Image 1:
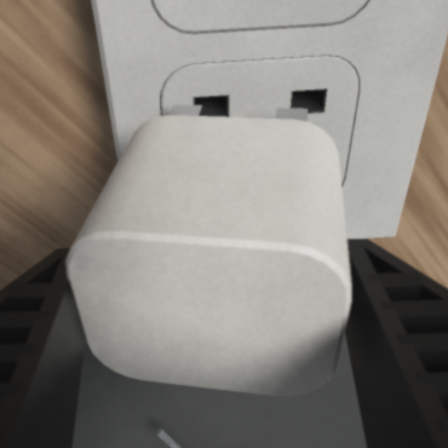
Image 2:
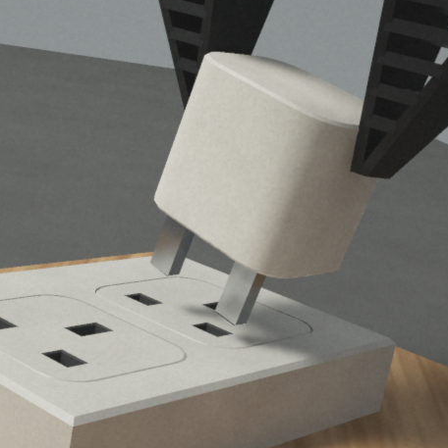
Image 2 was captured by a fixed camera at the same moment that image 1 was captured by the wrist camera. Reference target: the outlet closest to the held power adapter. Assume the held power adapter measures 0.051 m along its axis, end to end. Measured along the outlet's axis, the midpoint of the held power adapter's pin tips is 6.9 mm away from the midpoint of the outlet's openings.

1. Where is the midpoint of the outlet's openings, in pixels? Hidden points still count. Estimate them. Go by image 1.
(258, 142)
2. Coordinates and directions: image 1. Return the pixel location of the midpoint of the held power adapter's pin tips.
(238, 153)
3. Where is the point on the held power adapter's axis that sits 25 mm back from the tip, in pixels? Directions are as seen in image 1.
(225, 220)
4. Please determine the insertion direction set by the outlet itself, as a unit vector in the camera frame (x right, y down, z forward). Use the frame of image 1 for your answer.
[-0.05, -0.62, 0.78]
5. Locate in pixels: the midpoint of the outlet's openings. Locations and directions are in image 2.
(203, 309)
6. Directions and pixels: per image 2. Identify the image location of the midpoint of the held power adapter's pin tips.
(222, 290)
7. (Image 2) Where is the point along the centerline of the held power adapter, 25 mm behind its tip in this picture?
(260, 195)
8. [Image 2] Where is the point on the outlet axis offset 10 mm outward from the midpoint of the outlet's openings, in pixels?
(210, 270)
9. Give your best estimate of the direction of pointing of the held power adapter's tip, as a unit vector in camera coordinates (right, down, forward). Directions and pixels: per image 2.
[-0.30, 0.86, 0.43]
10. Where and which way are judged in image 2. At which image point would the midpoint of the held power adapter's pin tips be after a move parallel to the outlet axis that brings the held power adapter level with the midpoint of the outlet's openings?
(217, 317)
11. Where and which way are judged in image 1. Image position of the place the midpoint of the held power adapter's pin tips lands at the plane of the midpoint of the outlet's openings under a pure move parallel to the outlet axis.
(235, 139)
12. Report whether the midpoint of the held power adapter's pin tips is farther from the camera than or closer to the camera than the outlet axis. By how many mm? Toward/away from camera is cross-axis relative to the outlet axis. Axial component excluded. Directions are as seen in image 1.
2.6 mm closer
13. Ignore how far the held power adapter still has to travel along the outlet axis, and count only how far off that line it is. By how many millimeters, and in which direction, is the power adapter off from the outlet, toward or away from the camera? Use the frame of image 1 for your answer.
2.6 mm toward the camera
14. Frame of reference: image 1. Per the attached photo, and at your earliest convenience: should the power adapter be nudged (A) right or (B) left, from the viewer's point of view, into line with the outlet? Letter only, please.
A
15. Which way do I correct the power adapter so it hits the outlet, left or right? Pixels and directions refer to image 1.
right
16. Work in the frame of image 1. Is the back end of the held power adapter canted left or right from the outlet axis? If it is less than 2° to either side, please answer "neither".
Left
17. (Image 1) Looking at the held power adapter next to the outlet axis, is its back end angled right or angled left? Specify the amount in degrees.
12° left
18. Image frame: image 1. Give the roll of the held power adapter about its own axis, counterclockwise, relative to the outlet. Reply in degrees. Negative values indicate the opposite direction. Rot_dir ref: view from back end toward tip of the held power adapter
0
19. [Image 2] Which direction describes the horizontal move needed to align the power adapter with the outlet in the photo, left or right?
Left
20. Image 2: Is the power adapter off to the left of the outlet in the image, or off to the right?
It's off to the right.
